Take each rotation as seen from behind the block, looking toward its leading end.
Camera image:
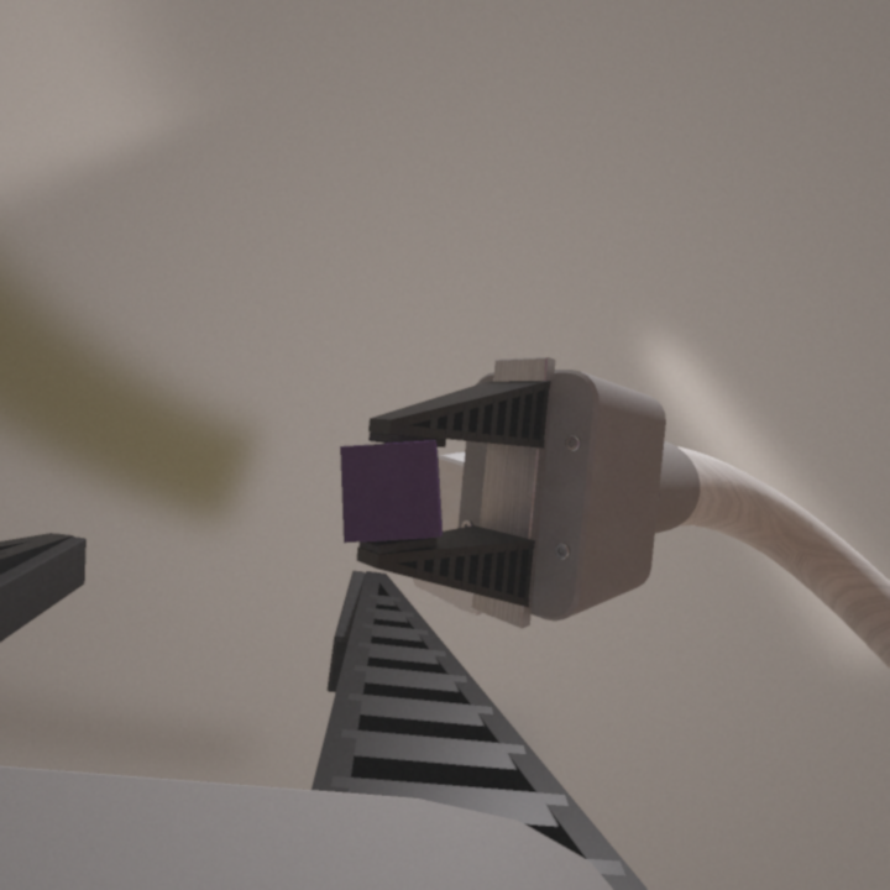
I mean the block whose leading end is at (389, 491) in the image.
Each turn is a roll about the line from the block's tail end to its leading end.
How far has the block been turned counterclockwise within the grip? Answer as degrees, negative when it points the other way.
-9.0
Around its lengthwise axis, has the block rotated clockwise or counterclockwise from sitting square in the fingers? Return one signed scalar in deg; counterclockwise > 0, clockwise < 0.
-9.0
